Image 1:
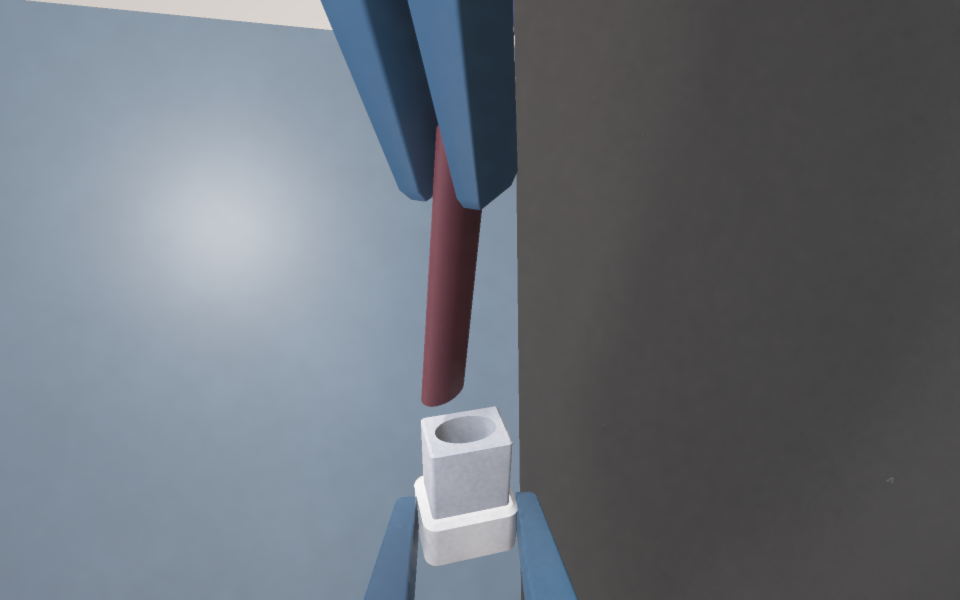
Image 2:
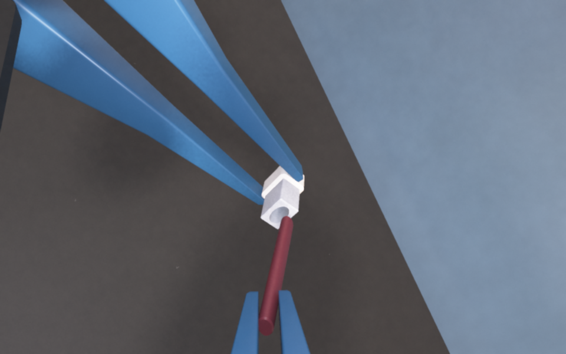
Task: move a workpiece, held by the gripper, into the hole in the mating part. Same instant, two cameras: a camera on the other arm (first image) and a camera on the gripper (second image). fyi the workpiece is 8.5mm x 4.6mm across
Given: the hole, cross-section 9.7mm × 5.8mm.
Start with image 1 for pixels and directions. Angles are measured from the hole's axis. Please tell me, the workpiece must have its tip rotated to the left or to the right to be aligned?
To the right.
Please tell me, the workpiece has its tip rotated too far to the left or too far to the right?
Too far to the left.
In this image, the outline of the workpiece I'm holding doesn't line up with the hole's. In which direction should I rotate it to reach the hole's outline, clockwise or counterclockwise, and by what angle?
Clockwise, 39.2°.
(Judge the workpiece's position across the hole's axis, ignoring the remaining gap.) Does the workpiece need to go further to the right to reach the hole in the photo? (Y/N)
Y
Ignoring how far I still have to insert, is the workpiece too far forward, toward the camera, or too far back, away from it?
It's too far back.
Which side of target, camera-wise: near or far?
Far.
